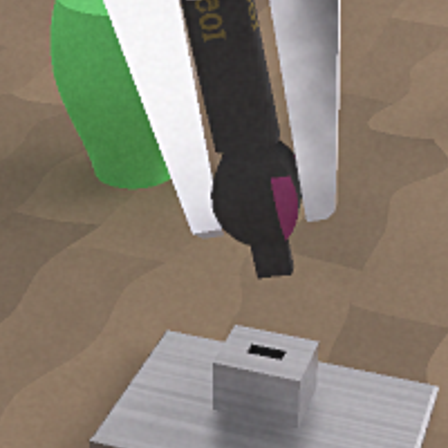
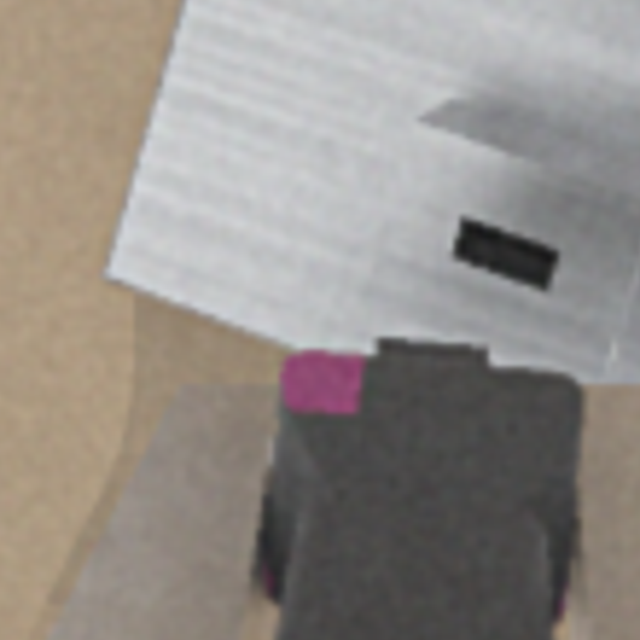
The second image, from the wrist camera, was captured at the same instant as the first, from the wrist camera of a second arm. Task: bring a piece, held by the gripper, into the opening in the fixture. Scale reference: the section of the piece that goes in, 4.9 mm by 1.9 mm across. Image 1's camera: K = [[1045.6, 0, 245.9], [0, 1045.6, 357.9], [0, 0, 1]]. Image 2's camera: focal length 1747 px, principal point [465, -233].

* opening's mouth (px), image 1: [266, 352]
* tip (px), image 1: [276, 273]
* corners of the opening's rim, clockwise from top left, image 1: [251, 344], [286, 351], [281, 360], [246, 352]
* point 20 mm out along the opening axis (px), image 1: [269, 228]
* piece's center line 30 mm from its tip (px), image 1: [230, 59]
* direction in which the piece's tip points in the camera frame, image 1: [0.20, 0.83, 0.52]
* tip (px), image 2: [430, 361]
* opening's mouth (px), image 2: [505, 254]
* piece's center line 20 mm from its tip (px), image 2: [418, 583]
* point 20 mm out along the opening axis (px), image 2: [407, 368]
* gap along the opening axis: 12 mm
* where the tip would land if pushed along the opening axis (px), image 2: [485, 295]
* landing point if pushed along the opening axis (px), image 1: [273, 343]

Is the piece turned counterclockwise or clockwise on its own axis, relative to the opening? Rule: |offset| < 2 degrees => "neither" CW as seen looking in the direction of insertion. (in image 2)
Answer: counterclockwise

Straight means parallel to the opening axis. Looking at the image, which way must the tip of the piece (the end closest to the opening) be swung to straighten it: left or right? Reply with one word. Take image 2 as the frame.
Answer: right

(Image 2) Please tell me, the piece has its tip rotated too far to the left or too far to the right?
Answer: Too far to the left.

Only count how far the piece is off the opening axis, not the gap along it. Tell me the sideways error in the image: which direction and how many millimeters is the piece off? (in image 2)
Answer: Left, 1 mm

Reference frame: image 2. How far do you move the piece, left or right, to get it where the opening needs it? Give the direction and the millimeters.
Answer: 1 mm right

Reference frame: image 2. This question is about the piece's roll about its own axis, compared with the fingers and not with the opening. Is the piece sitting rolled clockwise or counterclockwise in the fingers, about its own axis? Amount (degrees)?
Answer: clockwise, 5 degrees

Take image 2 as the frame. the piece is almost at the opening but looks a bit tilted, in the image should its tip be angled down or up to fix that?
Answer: its tip should be angled down.

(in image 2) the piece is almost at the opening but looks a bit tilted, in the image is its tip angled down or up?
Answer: its tip is angled up.

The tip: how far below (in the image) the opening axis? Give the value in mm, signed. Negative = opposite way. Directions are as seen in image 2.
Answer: 2
